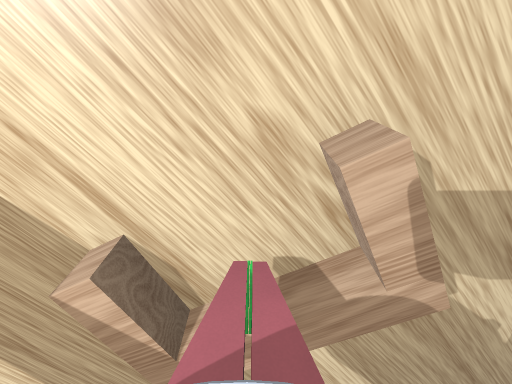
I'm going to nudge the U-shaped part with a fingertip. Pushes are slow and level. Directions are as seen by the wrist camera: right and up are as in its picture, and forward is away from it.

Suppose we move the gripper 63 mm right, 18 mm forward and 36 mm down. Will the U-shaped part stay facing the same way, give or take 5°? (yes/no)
no
